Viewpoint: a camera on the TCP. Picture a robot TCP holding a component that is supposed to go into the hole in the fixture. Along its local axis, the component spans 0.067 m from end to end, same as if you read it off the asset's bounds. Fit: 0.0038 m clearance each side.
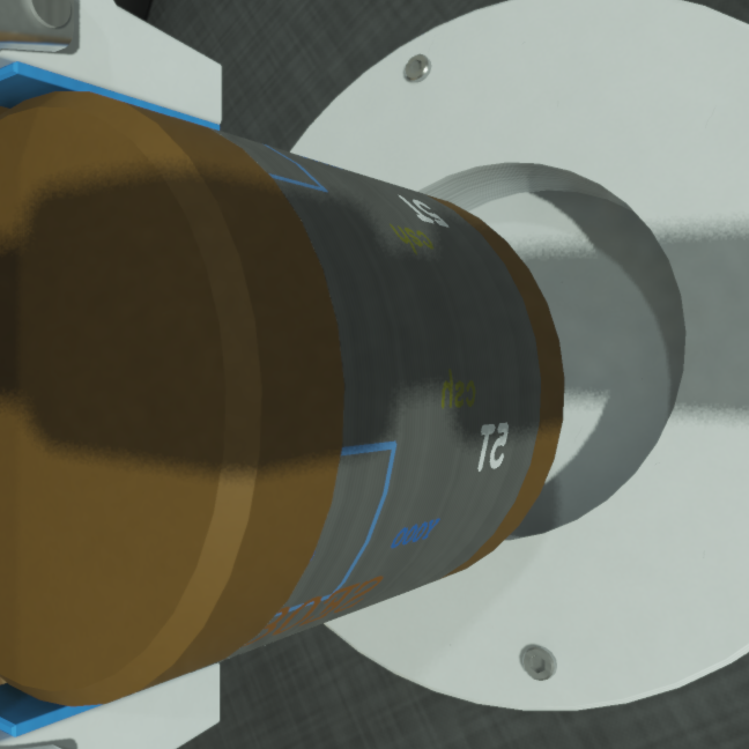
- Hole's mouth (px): (477,348)
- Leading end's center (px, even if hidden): (374,387)
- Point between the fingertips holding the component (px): (190,392)
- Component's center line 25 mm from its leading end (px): (276,389)
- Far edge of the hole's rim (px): (328,316)
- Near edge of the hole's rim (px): (678,390)
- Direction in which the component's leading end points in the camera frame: [0.67, 0.00, 0.74]
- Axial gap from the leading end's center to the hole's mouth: 29.3 mm
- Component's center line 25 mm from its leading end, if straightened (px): (277,369)
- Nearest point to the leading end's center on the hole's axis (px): (394,324)
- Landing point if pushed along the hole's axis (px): (460,402)
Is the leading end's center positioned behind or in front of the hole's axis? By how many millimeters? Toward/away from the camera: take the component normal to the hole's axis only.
0.7 mm behind
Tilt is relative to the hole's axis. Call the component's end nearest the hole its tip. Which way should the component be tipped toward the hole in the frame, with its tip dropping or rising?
dropping
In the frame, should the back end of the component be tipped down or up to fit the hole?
up
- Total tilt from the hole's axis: 6°
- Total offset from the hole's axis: 10.5 mm
